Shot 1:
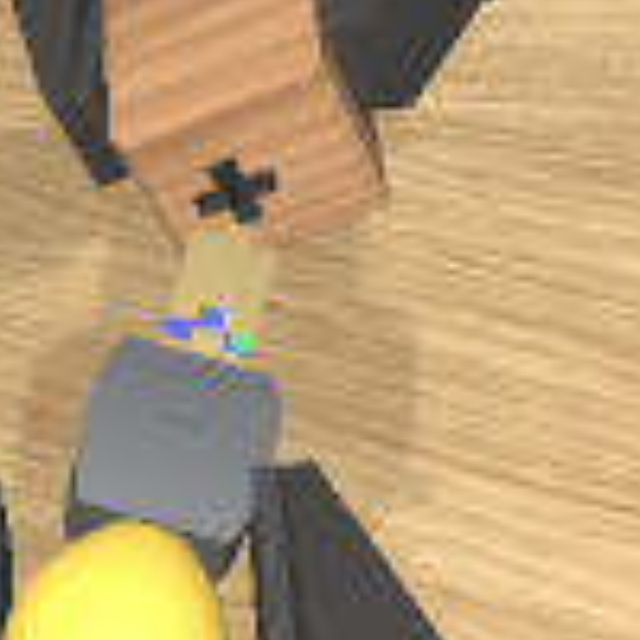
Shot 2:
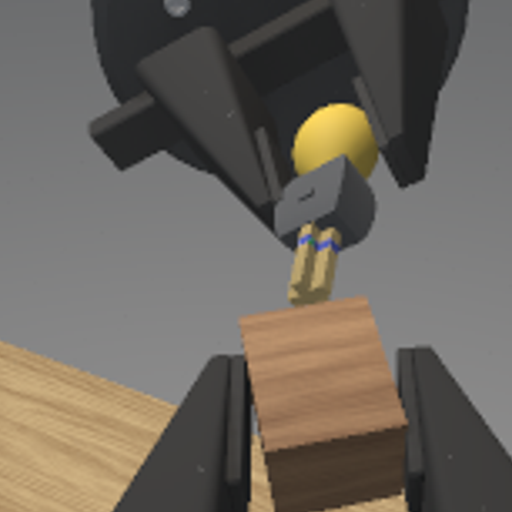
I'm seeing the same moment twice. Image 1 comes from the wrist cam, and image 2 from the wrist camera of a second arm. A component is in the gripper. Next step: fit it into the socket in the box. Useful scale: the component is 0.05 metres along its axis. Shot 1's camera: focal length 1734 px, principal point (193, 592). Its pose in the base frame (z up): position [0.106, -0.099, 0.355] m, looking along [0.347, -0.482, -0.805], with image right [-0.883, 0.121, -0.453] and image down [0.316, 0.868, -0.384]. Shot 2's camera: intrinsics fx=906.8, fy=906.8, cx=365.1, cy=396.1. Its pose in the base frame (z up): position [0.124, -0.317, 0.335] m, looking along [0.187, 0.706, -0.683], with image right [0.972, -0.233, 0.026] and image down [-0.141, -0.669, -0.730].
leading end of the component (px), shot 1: (232, 248)
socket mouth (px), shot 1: (236, 192)
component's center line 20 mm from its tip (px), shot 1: (178, 437)
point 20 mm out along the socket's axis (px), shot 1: (252, 352)
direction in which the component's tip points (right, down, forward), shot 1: [0.23, -0.86, 0.46]
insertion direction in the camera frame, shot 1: [-0.05, -0.80, 0.60]
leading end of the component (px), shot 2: (308, 297)
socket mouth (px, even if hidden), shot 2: (317, 341)
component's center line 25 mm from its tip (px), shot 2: (327, 201)
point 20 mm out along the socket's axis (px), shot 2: (295, 257)
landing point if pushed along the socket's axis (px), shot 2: (319, 335)
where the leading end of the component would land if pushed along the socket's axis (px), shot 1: (226, 182)
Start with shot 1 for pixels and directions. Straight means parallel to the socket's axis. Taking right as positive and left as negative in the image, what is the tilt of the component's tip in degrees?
17°
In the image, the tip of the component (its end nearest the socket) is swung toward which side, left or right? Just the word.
right
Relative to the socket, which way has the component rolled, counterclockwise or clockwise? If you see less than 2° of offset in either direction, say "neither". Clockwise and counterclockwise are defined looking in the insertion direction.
clockwise
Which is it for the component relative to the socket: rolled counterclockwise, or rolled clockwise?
clockwise
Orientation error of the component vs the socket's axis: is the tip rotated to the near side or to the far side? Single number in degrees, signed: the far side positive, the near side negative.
-7
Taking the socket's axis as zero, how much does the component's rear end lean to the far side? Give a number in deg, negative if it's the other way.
7
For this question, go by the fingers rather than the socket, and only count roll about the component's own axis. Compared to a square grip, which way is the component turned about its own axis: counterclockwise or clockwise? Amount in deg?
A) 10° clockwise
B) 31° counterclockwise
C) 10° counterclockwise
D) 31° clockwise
A
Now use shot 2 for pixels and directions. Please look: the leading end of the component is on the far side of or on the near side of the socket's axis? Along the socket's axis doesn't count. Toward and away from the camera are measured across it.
near side
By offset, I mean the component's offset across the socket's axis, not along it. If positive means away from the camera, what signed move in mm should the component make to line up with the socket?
+1.4 mm
